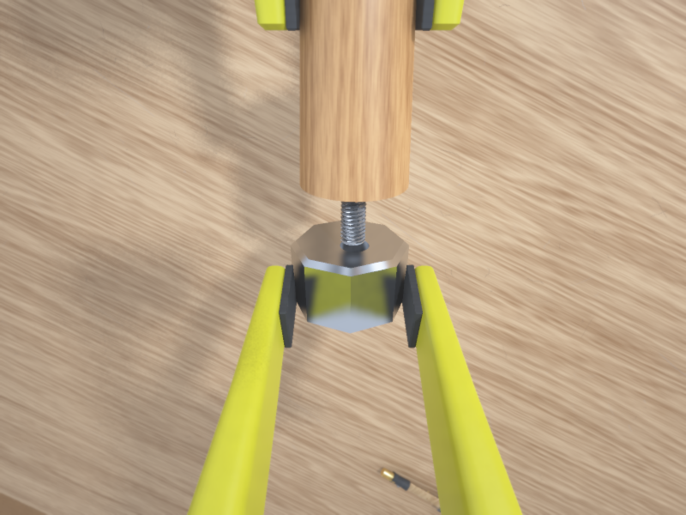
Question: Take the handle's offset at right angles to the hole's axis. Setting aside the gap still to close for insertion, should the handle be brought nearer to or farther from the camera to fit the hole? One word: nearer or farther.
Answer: farther

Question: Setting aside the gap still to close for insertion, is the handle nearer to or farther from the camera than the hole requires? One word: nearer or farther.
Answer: nearer

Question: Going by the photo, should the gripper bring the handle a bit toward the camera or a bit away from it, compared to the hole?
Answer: A bit away from the camera, 1 mm.
